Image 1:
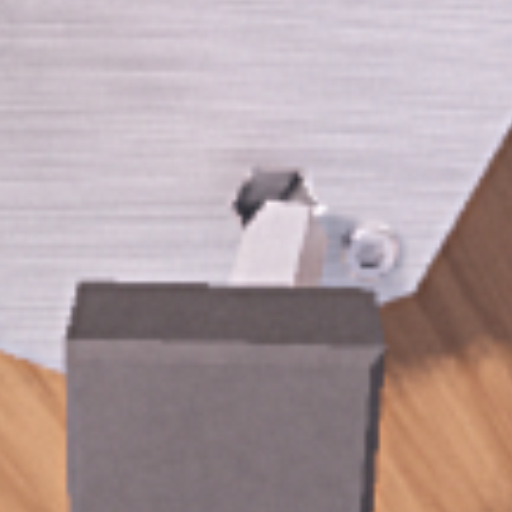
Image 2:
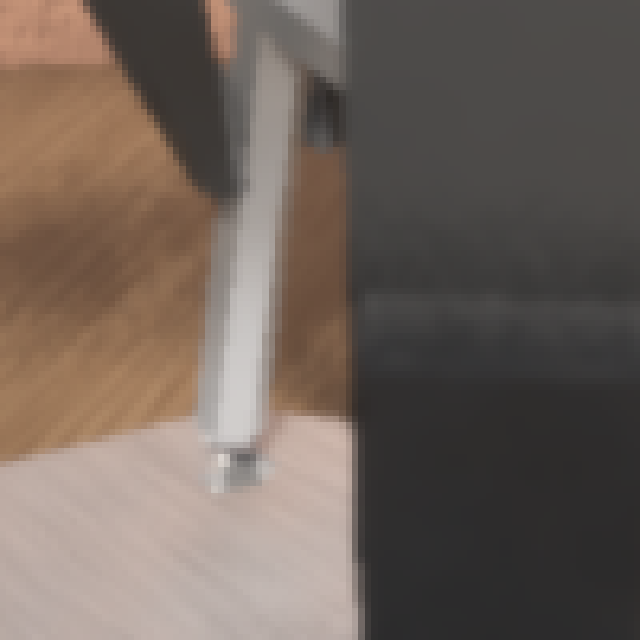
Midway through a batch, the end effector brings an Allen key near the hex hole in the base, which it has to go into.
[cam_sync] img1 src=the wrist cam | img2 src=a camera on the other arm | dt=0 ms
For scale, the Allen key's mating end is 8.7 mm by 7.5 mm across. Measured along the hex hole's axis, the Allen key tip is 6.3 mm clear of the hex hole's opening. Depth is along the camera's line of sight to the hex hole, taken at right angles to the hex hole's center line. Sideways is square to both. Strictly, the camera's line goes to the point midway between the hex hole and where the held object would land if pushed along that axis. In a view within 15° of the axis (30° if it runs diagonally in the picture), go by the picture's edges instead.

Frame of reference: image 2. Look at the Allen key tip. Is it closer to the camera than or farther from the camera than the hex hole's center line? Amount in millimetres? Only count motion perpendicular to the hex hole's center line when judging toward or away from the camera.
0 mm
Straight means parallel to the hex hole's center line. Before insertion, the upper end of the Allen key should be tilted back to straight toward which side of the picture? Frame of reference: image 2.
Left
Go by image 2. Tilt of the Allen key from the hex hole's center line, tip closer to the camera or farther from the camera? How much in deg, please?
farther, 12°
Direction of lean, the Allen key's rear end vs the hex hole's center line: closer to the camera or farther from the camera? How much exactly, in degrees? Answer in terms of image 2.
closer, 12°
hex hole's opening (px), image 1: [276, 206]
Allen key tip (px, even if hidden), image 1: [287, 232]
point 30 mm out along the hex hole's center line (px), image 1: [338, 339]
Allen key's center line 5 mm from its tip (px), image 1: [280, 258]
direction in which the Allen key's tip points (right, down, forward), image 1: [0.13, -0.64, 0.76]
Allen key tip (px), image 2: [229, 429]
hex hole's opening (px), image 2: [238, 472]
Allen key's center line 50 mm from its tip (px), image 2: [271, 67]
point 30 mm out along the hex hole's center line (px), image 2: [185, 257]
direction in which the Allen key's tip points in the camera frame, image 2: [-0.22, 0.76, 0.61]
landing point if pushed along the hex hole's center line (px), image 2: [239, 471]
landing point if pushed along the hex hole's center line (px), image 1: [275, 207]
